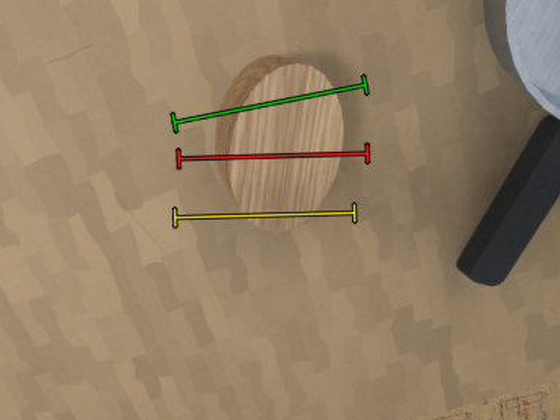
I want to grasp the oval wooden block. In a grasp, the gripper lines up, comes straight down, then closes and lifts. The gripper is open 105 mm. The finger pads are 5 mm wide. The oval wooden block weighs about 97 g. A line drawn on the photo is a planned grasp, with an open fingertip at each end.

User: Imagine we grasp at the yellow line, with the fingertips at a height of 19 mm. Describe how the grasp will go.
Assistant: It slips out as the fingers close.
